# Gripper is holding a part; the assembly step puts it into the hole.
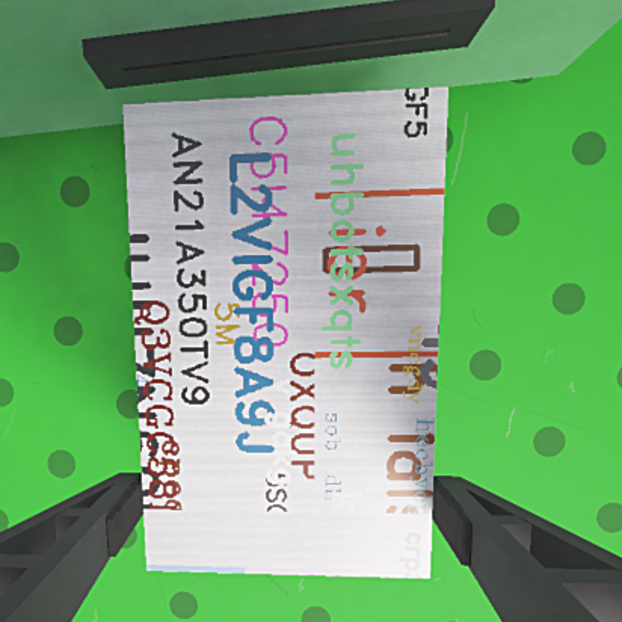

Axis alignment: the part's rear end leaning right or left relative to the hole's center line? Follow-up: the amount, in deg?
left, 4°
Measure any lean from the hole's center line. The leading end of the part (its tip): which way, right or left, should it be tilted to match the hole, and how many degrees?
Left, 4°
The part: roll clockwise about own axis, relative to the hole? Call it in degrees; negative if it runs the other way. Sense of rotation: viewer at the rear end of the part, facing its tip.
-1
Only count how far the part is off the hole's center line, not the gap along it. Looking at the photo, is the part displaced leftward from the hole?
Yes
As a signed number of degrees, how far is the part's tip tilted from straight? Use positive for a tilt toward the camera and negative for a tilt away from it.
+4°
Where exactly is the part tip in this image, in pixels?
x=281, y=96
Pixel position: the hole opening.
x=282, y=51
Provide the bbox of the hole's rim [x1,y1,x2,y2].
[129, 30, 443, 72]
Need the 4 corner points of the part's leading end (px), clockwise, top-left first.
x=130, y=103, x=439, y=86, x=438, y=88, x=132, y=105
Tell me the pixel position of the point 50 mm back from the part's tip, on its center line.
x=283, y=389
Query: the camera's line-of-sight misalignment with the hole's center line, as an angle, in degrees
64°
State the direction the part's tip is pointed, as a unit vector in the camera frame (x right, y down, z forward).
[-0.02, -0.99, -0.16]
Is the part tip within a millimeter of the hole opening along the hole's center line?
no
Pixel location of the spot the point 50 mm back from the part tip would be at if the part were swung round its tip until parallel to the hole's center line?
x=302, y=392
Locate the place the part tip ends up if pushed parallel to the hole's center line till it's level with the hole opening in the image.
x=277, y=48
